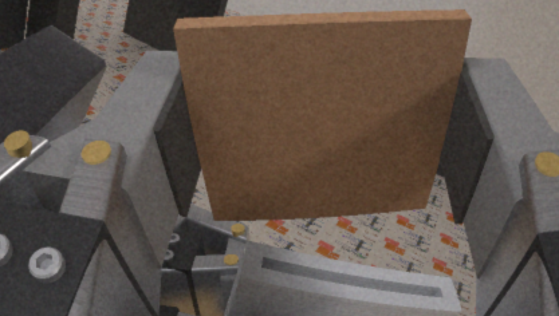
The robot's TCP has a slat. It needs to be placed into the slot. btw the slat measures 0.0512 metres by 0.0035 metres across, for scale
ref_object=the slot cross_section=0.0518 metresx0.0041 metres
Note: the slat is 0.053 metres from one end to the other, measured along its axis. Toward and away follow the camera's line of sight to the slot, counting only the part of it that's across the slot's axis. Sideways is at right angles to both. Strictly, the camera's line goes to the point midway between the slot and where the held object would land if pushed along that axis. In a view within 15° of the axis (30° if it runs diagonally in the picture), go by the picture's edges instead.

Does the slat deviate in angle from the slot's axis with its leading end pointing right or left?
Right
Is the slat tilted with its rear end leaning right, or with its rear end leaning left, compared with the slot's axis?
Left
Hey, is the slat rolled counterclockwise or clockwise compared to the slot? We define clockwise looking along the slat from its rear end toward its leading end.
Counterclockwise
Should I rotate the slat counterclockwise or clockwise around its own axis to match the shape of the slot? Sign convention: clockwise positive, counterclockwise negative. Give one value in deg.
6
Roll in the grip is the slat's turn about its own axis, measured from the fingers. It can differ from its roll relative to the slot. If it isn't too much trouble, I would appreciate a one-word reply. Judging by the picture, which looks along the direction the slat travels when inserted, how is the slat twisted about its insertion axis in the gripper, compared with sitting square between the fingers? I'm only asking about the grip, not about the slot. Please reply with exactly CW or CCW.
CCW
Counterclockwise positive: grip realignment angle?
-6°
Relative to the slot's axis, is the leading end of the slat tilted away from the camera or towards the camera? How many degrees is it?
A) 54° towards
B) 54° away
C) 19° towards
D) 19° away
D
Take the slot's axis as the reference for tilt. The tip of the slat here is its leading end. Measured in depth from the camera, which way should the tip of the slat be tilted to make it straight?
Toward the camera
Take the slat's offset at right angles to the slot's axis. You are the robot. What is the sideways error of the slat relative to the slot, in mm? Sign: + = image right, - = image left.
-15.7 mm
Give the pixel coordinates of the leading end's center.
(321, 212)
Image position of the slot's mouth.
(356, 281)
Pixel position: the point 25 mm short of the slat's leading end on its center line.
(323, 138)
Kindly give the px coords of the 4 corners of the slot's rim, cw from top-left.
(262, 256), (440, 287), (443, 297), (261, 267)
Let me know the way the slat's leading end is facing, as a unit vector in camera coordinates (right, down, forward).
[0.01, 0.85, 0.52]
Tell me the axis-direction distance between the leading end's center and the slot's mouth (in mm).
19.8 mm
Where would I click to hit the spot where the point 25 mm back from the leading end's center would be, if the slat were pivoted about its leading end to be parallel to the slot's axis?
(355, 125)
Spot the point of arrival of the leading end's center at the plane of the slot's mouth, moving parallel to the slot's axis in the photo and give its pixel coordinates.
(298, 266)
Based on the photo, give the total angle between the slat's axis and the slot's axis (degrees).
21°
